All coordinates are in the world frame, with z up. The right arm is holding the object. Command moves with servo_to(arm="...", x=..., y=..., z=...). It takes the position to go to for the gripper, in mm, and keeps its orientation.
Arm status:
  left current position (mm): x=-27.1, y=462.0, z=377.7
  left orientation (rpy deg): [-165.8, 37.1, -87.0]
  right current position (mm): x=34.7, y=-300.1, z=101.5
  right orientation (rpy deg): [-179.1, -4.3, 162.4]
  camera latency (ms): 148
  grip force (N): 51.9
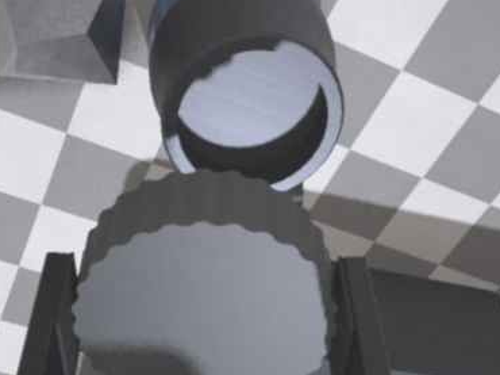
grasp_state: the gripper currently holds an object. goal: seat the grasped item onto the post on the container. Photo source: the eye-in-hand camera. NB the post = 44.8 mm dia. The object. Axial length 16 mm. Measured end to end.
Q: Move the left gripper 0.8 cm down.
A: servo_to(arm="left", x=-27.1, y=462.0, z=369.7)
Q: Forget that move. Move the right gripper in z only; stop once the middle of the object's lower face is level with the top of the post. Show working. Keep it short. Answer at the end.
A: Now at x=34.7, y=-300.1, z=101.5
Move by x=0.0, y=0.0, z=-45.5
x: 34.7 + 0.0 = 34.7
y: -300.1 + 0.0 = -300.1
z: 101.5 - 45.5 = 56.0
Final answer: servo_to(arm="right", x=34.7, y=-300.1, z=56.0)
